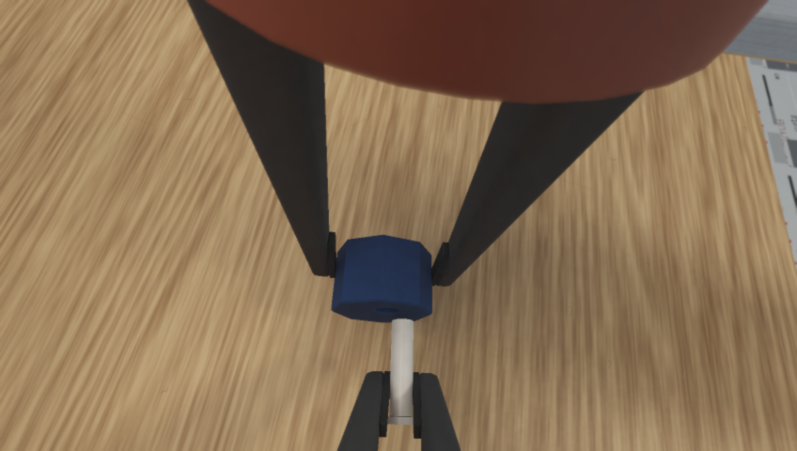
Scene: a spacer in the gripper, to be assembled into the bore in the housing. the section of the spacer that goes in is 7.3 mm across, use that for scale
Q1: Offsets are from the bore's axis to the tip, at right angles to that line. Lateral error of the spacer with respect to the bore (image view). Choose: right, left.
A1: Right
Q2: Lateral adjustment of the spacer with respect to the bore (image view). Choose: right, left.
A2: Left
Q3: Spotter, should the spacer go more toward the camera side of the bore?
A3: Yes
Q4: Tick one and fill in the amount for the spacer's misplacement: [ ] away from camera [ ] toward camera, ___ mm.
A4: Away from camera, 4 mm
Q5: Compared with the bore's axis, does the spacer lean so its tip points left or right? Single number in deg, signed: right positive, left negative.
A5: -0.5
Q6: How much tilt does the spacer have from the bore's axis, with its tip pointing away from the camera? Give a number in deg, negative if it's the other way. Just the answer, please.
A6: 1.3
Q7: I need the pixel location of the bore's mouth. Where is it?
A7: [387, 311]
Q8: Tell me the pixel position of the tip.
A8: [402, 321]
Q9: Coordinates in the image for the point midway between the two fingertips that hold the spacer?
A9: [401, 377]
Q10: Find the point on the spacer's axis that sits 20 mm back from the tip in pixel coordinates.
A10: [401, 384]
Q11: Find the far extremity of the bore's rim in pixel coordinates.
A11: [387, 313]
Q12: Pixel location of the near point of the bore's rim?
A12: [387, 308]
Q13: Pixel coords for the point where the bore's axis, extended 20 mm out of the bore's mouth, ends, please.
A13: [384, 375]
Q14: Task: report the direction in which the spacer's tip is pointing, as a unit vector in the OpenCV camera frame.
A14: [0.03, -0.89, 0.45]
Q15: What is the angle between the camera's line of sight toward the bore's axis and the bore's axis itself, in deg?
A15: 77.4°
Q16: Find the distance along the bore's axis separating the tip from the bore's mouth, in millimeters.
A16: 2 mm
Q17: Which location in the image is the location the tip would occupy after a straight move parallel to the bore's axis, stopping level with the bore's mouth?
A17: [402, 314]
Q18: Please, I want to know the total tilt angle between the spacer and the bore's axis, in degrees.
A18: 1.4°
